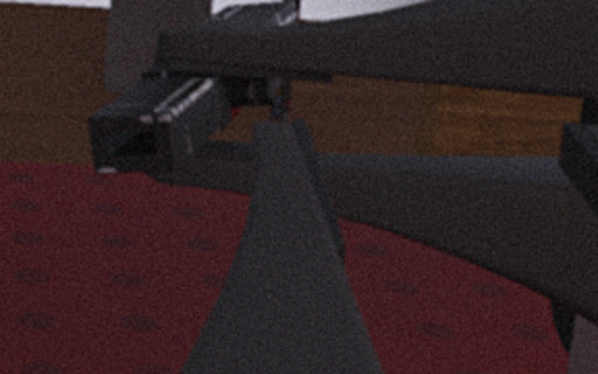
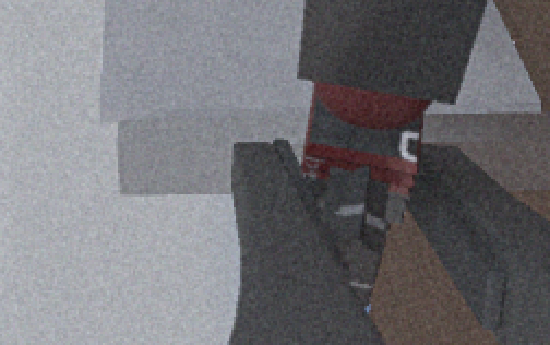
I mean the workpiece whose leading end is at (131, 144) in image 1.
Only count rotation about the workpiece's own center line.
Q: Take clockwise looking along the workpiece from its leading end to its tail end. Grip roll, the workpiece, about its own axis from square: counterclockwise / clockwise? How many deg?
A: Counterclockwise, 14°
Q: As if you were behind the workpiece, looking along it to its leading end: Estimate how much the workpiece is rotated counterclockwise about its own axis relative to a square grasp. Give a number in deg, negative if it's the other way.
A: -14
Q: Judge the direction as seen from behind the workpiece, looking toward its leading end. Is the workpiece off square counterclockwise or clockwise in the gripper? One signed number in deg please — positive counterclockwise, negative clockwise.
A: -14
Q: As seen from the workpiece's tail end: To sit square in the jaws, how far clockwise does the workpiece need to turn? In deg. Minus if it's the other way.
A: -14
